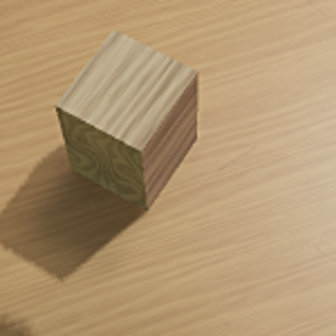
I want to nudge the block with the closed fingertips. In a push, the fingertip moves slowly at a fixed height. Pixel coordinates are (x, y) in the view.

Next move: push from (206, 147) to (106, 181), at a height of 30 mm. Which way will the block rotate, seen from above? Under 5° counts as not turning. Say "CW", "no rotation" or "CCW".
CW
